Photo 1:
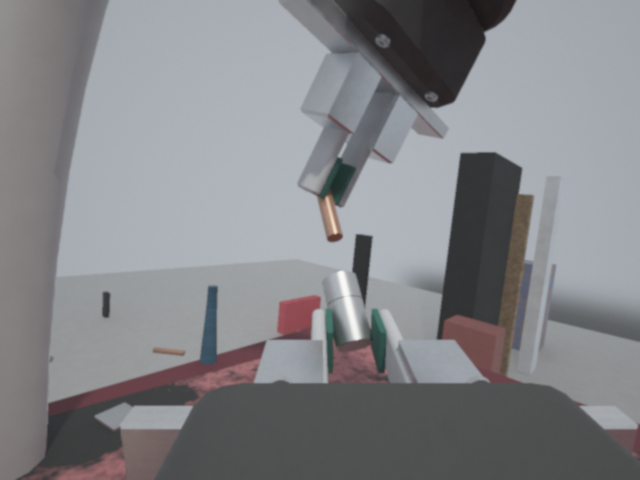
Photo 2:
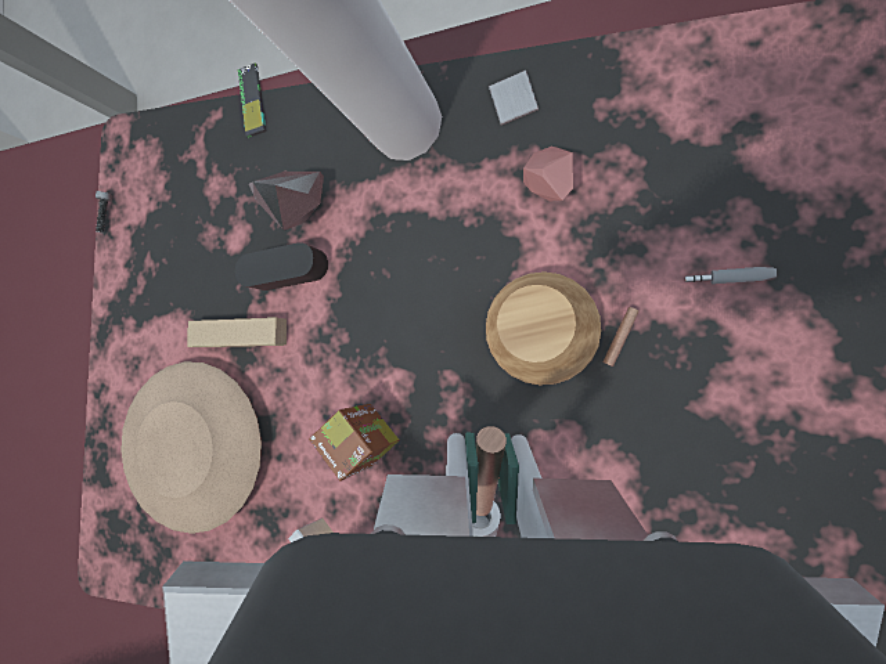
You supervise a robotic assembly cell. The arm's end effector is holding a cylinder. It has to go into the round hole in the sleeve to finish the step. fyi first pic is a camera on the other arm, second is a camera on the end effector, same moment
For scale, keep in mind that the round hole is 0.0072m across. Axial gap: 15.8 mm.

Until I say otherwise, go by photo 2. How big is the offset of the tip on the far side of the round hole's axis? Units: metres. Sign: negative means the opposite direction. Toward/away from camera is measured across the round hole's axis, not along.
-0.003
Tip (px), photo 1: (335, 237)
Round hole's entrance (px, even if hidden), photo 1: (339, 279)
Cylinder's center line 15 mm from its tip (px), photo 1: (327, 206)
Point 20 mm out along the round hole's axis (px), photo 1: (327, 233)
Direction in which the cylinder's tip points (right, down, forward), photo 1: [0.19, 0.84, -0.52]
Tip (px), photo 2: (480, 504)
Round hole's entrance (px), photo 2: (479, 514)
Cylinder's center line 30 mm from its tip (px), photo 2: (489, 451)
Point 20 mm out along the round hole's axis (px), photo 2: (484, 486)
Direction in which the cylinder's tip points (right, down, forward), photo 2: [-0.01, 0.66, 0.75]
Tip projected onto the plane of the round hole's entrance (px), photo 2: (477, 525)
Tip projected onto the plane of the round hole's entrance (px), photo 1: (344, 275)
